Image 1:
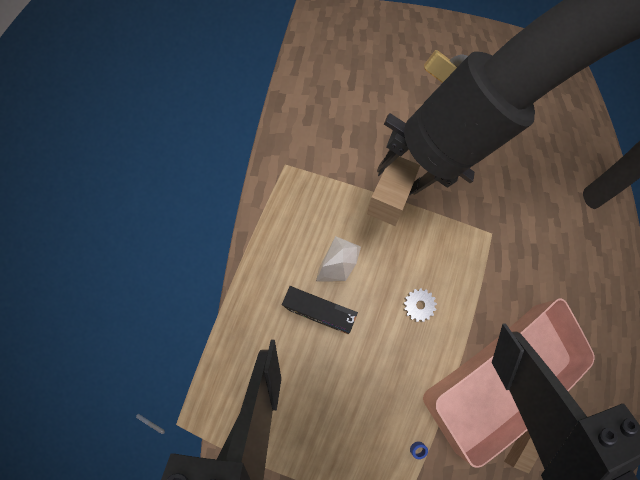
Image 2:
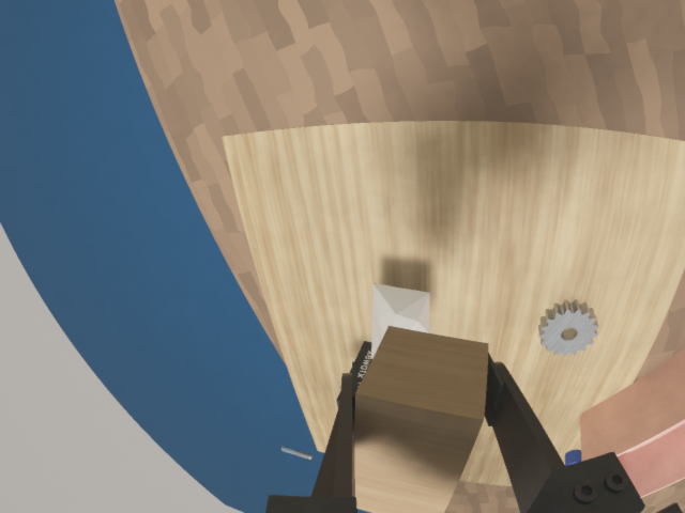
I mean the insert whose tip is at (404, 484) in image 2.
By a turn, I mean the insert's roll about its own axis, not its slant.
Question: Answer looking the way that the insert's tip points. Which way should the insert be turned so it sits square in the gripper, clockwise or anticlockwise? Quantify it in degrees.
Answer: Anticlockwise, 20°
